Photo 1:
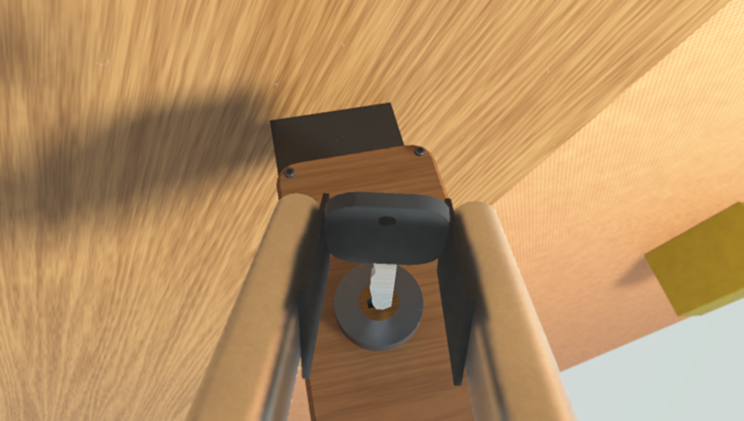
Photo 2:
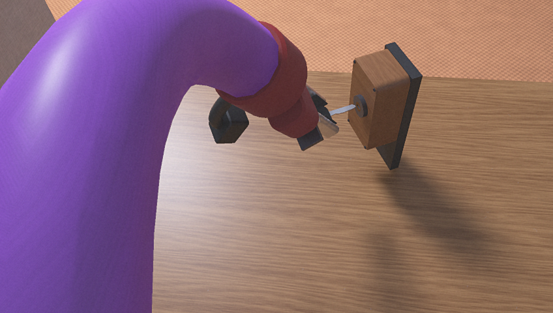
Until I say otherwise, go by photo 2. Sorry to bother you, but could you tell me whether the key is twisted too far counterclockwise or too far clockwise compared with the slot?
Clockwise

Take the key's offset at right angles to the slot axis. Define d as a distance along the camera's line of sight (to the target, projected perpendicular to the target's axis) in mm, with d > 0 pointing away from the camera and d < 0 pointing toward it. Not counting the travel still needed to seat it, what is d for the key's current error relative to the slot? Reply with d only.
-2.5

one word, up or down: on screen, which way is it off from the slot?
up
